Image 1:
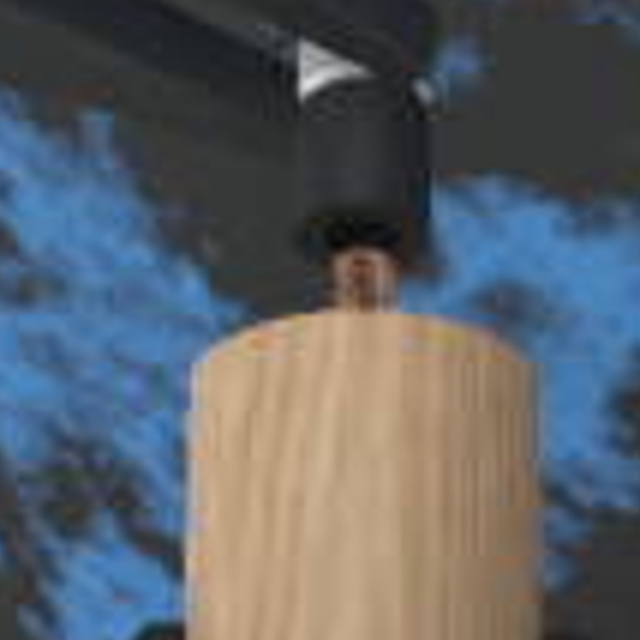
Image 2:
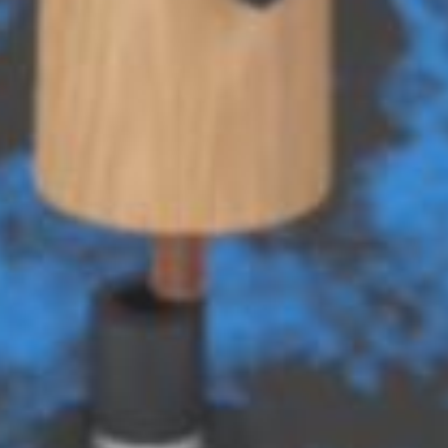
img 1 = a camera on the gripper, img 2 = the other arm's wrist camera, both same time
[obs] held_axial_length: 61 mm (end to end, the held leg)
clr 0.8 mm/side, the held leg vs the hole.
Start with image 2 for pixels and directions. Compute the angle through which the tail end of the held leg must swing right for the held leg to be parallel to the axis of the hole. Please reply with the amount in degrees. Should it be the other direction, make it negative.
-1
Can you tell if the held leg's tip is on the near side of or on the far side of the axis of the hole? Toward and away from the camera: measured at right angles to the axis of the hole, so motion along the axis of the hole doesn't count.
Far side
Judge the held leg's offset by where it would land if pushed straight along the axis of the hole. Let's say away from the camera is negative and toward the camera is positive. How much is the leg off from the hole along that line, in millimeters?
-2.1 mm
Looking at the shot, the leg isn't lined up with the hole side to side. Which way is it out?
Right
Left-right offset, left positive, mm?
-3.5 mm
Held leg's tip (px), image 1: (364, 263)
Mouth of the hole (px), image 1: (362, 240)
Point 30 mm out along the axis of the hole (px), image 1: (360, 553)
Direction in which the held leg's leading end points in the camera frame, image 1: [0.02, -0.83, 0.56]
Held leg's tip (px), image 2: (179, 287)
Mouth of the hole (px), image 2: (147, 297)
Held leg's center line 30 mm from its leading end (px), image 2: (183, 24)
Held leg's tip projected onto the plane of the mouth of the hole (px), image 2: (179, 289)
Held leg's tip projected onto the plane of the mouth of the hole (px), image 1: (364, 261)
